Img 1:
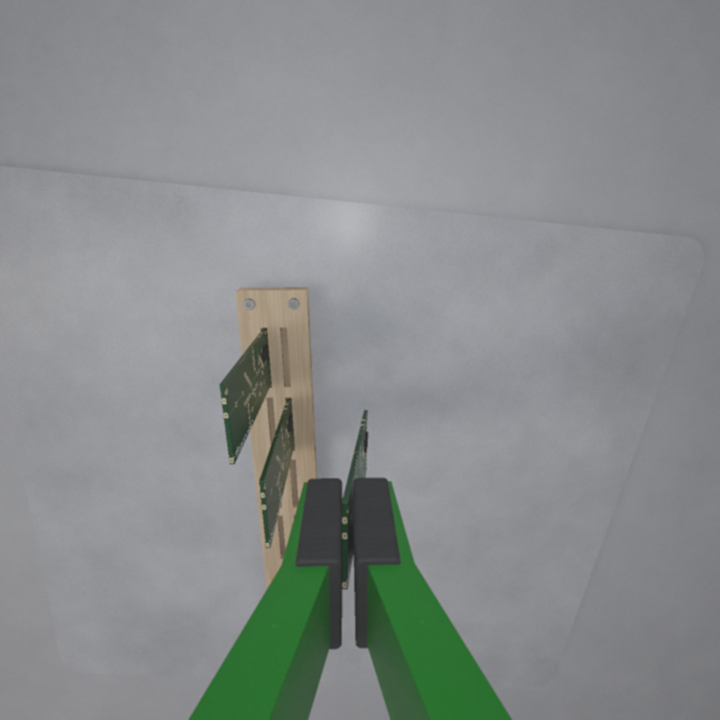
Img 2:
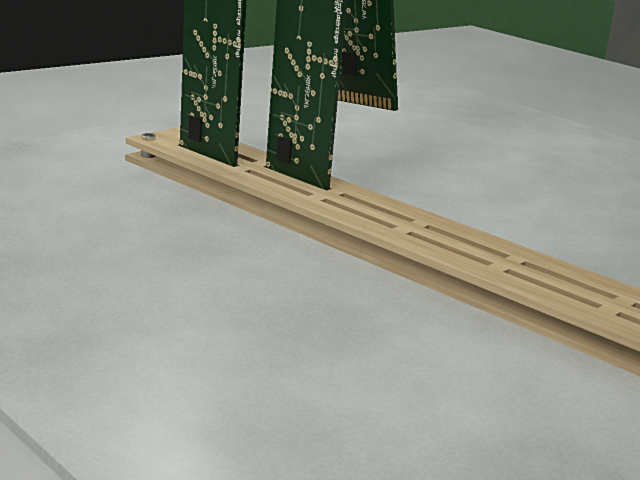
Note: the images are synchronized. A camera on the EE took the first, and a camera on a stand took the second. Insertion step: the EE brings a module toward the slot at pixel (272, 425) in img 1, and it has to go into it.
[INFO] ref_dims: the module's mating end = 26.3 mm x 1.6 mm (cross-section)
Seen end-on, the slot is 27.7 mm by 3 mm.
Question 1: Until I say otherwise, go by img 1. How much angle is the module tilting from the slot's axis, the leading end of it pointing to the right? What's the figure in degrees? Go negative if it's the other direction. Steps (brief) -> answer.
Leading end at [365, 439]
50 mm back along its center line: [352, 509]
If it were straight, that would be at [372, 523]
The difference has a component of 22.5 px to the left
At about 3.28 px/mm, that's 22.5 / 3.28 = 6.9 mm
Its back end leans asin(6.9 / 50) = 8° that way, so its leading end points to the right
So: 8

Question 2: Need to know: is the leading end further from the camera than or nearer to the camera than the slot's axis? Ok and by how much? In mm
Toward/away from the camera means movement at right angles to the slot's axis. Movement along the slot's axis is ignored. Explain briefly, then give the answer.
Img 1: leading end at [365, 439], slot at [272, 425]
Img 2: leading end at [366, 105], slot at [278, 182]
Let g be the gap along the axis, d the offset away from img 1's camera, and s the offset to the right in img 1
s ≈ 41.5 mm
In img 1 it looks -6.5 mm out along the axis: 0.5 g + 0.85 d - 0.19 s = -6.5
In img 2 it looks 27.8 mm out along the axis: 0.94 g - 0.26 d + 0.2 s = 27.8
Solving: g = 18.2 mm, d = -9.1 mm
So: nearer, 9.1 mm

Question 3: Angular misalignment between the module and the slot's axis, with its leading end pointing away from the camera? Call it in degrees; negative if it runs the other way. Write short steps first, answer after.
If it were straight, the module would be seen about 30° from end-on
It's seen about 25° from end-on
Its back end leans 30 - 25 = 5° nearer to the camera, so its leading end points further from the camera
So: 5

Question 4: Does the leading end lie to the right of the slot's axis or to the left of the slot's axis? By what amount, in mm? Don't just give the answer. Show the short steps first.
Leading end at [365, 439], slot at [272, 425]
Gap along the axis ≈ 18.1 mm
Pushed straight in, it lands at [363, 419]
Its miss has a component of 90.0 px to the right
Scale that way ≈ 2.17 px/mm
Offset = 90.0 / 2.17 = 41.5 mm
So: right, 41.5 mm

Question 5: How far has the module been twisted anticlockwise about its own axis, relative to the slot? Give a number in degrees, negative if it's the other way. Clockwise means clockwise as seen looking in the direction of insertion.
-1

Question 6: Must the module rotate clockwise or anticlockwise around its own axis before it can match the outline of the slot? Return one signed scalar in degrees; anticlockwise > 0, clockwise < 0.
1

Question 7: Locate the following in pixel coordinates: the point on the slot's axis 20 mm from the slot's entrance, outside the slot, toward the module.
[263, 448]

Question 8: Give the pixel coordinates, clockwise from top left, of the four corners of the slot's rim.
[266, 397], [273, 397], [277, 451], [271, 451]

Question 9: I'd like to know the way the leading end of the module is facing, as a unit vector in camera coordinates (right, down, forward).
[0.09, -0.23, 0.97]

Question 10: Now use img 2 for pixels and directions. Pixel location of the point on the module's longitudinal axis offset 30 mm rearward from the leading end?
[360, 15]

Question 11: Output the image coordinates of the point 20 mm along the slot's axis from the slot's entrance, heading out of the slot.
[283, 120]

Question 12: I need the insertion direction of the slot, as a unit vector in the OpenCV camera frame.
[-0.08, 0.92, 0.37]

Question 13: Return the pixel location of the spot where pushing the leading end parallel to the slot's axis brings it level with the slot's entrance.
[360, 156]

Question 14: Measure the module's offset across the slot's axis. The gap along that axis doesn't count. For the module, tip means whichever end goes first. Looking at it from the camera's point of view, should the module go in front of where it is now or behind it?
front

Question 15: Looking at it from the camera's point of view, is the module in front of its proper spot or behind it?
behind
